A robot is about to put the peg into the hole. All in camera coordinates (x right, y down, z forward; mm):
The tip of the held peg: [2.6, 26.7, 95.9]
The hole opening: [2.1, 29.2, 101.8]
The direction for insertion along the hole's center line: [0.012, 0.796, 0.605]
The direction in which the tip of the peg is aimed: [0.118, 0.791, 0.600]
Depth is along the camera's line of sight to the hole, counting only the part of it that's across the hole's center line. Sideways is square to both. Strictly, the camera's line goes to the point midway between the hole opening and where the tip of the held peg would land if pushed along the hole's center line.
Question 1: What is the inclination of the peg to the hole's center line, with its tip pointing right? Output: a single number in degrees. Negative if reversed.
+6
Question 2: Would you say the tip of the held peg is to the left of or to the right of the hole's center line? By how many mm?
0.7 mm right
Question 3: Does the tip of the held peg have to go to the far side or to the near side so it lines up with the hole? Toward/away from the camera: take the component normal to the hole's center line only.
Far side
